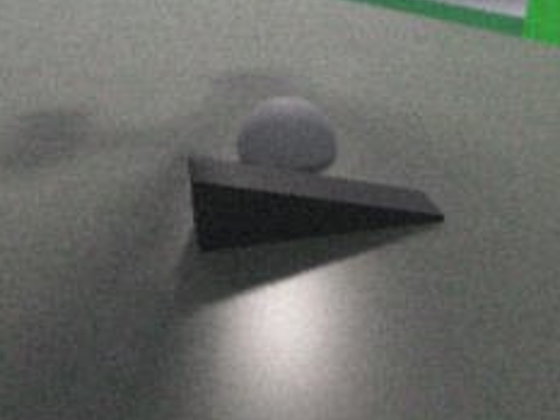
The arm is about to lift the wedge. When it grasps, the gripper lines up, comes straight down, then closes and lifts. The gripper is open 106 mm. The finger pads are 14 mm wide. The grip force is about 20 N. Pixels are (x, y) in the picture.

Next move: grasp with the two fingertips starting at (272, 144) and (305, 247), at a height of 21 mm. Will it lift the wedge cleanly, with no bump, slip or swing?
Yes.
